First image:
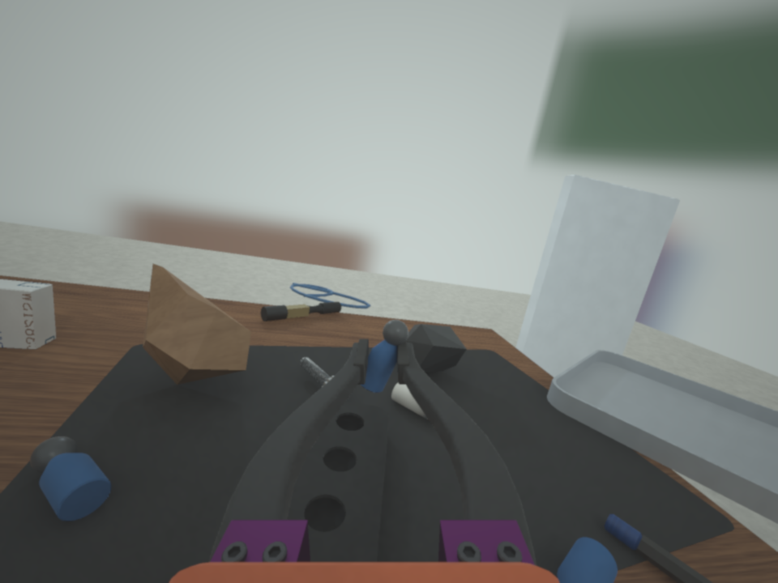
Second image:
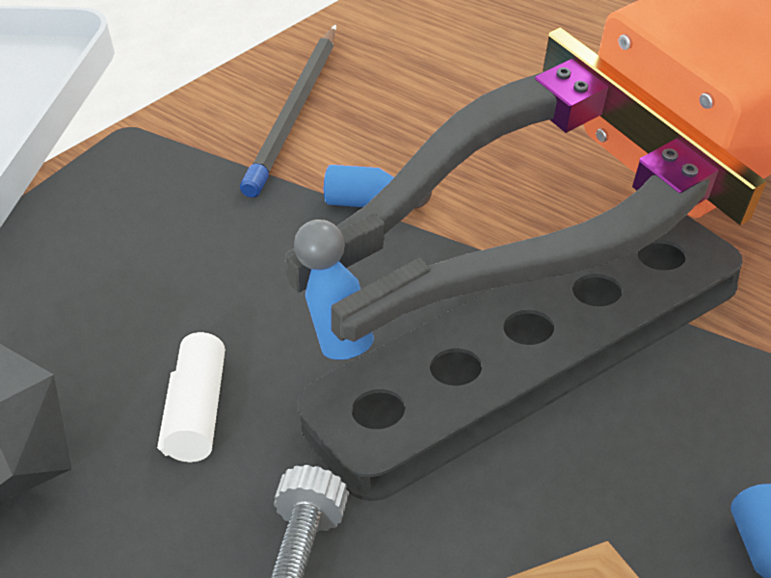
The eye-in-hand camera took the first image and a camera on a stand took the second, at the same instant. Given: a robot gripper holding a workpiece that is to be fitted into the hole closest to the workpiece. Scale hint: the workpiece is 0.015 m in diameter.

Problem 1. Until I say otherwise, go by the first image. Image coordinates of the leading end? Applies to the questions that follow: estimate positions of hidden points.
(370, 384)
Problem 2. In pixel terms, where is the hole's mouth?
(350, 421)
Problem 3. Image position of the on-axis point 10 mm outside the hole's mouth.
(352, 405)
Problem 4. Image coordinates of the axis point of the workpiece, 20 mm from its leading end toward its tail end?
(385, 353)
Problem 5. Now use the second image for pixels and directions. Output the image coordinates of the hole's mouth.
(378, 408)
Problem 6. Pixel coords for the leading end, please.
(348, 345)
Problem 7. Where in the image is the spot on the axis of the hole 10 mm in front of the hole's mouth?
(375, 385)
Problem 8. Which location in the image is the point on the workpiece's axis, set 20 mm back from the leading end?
(330, 284)
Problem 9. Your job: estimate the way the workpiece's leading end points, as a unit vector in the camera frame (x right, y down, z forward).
[0.22, 0.84, 0.49]
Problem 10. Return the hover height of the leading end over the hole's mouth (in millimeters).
22.5
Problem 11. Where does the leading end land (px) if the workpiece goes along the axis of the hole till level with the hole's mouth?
(355, 399)
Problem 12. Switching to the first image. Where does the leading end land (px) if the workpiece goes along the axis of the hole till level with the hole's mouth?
(364, 419)
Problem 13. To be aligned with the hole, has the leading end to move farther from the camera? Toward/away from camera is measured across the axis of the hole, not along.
no
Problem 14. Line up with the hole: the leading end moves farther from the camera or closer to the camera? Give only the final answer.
closer
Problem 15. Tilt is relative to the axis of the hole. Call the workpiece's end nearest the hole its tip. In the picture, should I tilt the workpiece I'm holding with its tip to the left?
No
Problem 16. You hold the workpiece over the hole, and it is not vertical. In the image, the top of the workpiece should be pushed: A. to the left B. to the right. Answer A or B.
A
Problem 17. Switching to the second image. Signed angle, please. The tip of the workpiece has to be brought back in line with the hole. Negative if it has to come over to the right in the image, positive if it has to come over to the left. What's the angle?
8°
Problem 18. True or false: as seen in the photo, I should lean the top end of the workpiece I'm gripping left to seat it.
False
